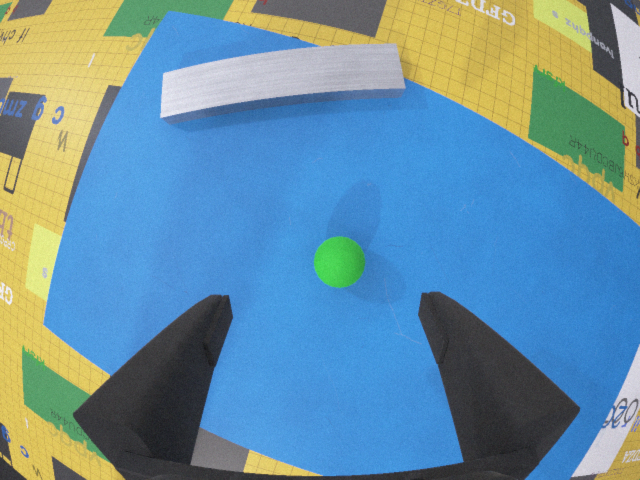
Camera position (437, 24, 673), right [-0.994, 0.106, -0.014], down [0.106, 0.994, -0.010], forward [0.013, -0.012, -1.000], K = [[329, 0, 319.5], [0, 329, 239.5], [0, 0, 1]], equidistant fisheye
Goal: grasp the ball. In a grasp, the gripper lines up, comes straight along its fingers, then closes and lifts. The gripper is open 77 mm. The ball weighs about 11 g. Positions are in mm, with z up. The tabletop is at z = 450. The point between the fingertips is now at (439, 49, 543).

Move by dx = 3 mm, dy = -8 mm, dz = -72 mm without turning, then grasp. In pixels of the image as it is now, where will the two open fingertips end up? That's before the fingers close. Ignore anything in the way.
(257, 272) and (381, 271)

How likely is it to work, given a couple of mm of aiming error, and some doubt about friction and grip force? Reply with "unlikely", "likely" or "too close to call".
too close to call

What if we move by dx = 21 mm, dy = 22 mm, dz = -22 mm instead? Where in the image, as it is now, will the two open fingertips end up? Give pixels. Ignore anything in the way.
(210, 343) and (367, 344)

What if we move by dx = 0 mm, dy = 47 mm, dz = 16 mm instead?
(240, 426) and (433, 422)
